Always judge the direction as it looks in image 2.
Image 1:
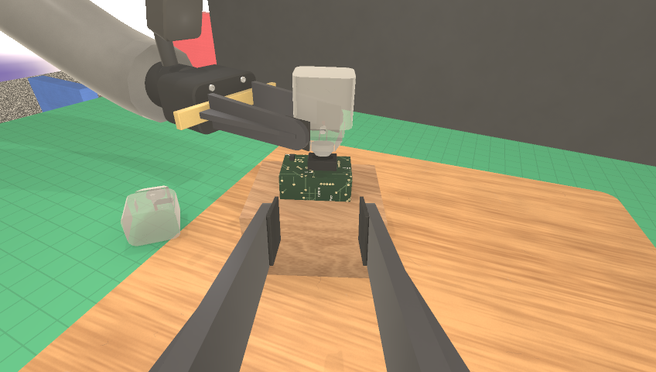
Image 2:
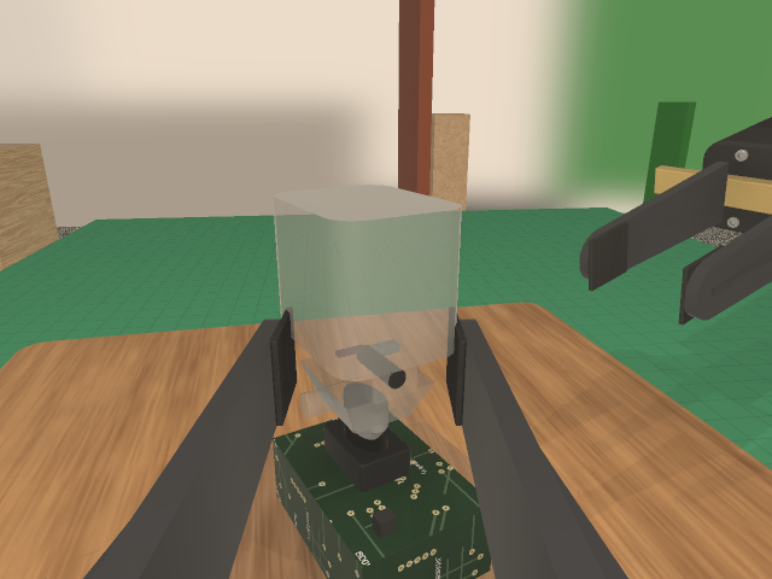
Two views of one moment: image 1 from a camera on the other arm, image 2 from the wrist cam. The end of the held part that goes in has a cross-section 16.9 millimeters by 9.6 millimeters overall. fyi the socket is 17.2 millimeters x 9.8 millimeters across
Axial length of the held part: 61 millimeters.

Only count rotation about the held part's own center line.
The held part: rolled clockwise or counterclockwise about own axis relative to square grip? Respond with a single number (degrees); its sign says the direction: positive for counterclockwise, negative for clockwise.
30.9
